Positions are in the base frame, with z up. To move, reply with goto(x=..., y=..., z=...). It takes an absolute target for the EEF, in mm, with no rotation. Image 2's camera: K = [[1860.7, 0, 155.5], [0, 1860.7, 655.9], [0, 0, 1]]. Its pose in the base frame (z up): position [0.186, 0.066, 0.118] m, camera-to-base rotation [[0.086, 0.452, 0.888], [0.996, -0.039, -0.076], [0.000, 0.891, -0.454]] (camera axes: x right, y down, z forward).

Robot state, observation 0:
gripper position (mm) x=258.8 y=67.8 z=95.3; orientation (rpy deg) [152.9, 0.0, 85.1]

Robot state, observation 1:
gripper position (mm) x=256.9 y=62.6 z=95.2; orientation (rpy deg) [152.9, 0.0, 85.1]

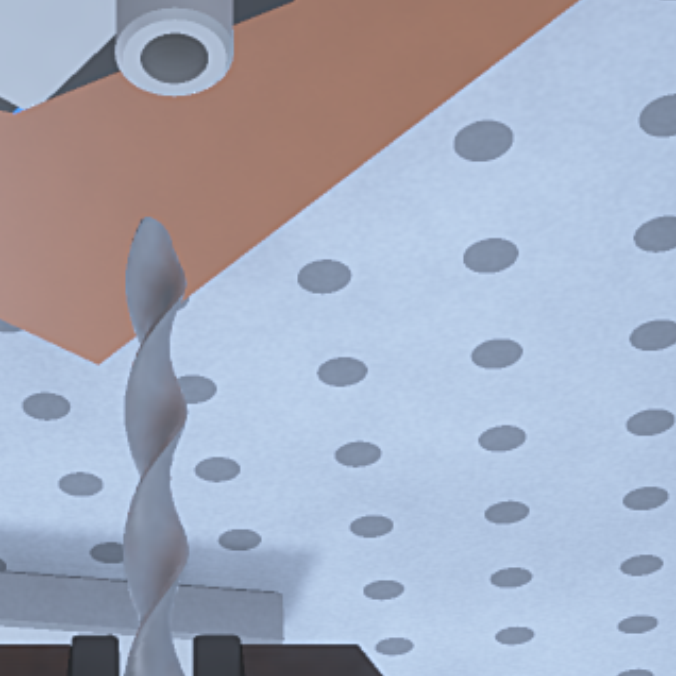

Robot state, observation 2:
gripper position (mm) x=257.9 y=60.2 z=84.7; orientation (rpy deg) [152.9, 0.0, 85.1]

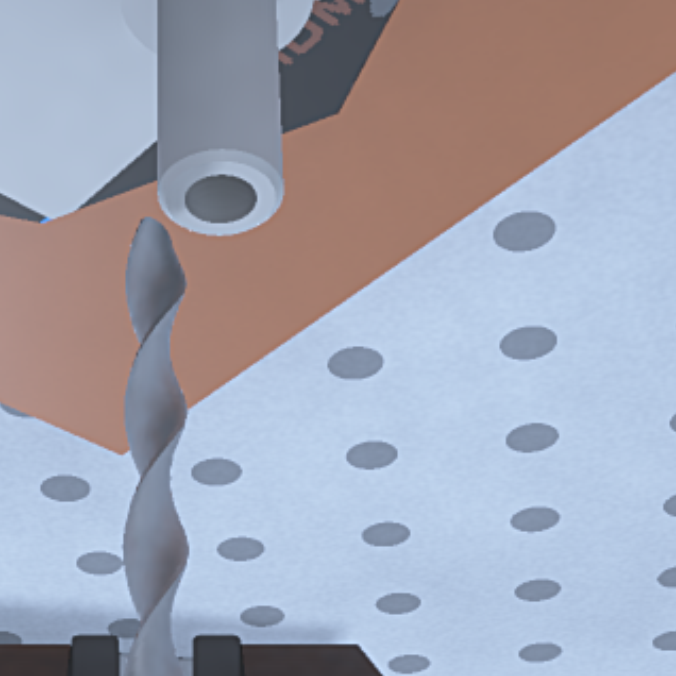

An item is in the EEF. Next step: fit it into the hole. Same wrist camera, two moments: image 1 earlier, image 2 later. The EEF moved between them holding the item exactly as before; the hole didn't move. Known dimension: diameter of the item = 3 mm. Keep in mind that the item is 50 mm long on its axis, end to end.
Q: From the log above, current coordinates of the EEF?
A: x=257.9 y=60.2 z=84.7
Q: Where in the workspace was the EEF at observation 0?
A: x=258.8 y=67.8 z=95.3
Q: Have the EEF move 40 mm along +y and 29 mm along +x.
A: goto(x=286.9, y=100.2, z=84.7)
